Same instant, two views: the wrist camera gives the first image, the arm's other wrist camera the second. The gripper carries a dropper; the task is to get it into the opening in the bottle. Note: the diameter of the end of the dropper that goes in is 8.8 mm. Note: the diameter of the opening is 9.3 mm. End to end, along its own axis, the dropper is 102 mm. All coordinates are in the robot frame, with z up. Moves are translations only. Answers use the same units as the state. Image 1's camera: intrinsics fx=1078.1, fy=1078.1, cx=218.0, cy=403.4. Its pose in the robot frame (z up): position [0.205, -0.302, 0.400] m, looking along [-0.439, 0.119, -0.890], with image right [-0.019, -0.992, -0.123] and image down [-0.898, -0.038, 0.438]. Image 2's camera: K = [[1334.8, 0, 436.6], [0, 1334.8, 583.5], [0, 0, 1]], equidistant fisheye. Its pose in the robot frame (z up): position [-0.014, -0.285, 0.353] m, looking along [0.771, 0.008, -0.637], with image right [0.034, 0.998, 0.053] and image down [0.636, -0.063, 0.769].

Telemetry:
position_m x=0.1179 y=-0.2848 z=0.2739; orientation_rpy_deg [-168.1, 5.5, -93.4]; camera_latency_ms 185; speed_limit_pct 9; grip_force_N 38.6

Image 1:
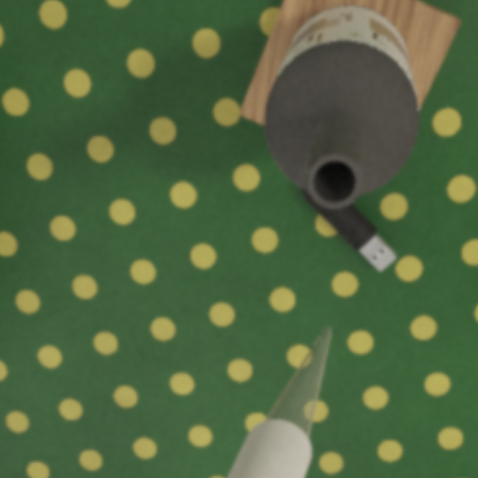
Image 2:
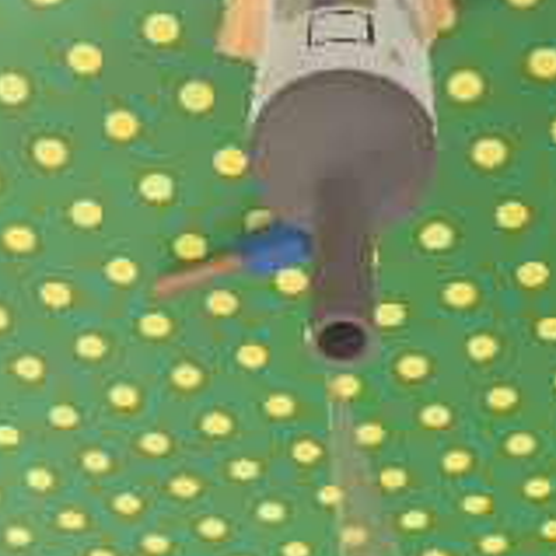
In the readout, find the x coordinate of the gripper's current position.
0.1179 m

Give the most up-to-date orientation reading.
[-168.1, 5.5, -93.4]

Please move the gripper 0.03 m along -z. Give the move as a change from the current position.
x=0.0000 y=0.0000 z=-0.0300
